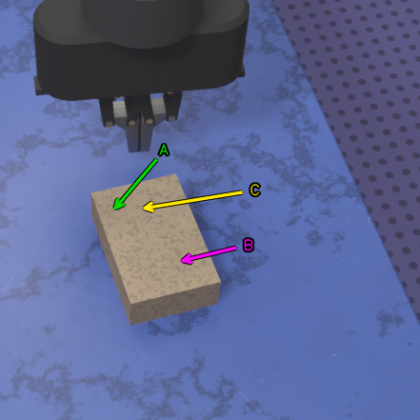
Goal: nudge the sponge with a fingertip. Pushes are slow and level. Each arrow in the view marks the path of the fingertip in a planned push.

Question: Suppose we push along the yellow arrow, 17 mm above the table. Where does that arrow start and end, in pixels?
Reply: From (241, 192) to (144, 208)

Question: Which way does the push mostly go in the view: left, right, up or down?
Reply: left

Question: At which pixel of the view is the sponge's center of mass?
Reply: (153, 247)

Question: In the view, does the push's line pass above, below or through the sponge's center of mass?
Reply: Above it

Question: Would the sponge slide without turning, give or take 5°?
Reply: No
